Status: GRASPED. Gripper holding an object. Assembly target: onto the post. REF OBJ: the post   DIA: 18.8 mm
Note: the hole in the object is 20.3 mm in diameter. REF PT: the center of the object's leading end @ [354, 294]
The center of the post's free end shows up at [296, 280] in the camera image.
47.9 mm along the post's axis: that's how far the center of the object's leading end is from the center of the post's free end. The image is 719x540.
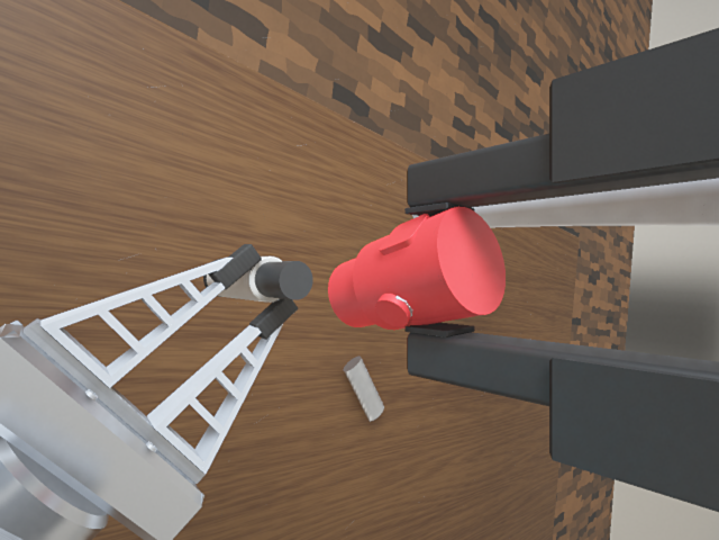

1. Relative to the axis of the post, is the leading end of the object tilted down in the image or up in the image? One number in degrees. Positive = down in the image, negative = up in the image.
+13

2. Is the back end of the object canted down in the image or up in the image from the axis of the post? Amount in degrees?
up, 13 degrees

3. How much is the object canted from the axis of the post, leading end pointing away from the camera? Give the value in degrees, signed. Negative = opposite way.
+1

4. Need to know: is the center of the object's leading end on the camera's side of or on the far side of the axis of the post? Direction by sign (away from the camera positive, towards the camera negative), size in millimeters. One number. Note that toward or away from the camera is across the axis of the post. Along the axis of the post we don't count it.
-3

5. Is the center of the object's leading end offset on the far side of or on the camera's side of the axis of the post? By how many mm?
camera's side, 3 mm
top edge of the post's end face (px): [297, 260]
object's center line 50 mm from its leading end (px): [460, 263]
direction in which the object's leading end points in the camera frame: [-0.63, 0.23, 0.74]
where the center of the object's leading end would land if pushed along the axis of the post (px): [289, 289]
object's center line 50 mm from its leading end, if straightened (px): [464, 301]
